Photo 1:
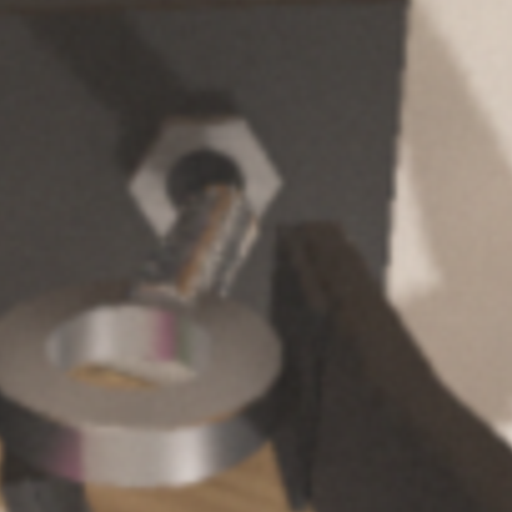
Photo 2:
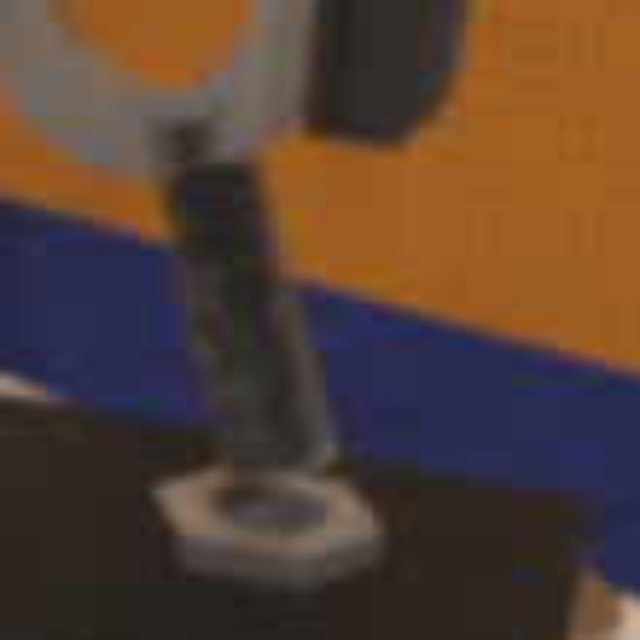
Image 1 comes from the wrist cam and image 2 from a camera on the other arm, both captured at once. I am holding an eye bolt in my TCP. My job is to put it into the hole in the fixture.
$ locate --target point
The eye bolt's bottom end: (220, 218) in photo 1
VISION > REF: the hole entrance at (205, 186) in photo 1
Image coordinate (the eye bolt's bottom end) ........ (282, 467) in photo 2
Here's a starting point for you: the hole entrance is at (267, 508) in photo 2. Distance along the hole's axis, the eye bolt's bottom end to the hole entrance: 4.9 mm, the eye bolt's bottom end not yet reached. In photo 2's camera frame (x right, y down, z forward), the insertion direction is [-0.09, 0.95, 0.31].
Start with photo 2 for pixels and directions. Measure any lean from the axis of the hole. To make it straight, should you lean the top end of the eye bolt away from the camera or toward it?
toward
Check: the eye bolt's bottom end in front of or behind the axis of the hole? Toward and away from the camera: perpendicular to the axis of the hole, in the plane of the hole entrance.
in front
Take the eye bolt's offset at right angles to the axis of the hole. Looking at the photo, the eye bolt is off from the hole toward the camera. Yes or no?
Yes
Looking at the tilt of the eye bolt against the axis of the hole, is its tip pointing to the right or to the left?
right
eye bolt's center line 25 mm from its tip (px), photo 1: (171, 302)
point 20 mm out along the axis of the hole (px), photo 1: (226, 254)
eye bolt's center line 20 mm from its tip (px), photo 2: (223, 237)
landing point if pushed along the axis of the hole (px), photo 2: (276, 521)
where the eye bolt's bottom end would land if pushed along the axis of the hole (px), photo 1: (215, 202)
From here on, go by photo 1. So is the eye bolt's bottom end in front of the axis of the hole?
no
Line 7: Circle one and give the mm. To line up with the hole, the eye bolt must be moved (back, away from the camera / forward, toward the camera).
Forward, toward the camera, 2.8 mm
